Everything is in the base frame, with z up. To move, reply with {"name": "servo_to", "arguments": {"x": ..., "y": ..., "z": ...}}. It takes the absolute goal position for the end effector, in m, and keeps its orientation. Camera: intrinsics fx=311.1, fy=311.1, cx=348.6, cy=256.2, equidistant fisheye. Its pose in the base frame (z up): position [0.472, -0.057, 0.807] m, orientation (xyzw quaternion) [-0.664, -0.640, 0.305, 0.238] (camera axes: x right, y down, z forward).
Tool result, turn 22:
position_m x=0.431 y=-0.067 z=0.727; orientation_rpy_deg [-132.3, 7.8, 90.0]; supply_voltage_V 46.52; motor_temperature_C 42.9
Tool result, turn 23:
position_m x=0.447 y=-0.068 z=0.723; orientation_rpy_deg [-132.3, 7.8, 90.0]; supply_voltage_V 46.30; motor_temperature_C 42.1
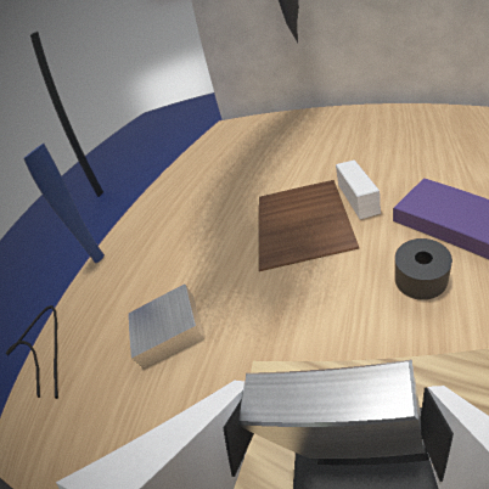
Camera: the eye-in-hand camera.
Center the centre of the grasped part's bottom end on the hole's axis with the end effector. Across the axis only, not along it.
{"name": "servo_to", "arguments": {"x": 0.448, "y": -0.064, "z": 0.723}}

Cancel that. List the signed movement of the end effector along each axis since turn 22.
x=0.016 y=-0.001 z=-0.004

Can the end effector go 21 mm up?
{"name": "servo_to", "arguments": {"x": 0.447, "y": -0.068, "z": 0.744}}
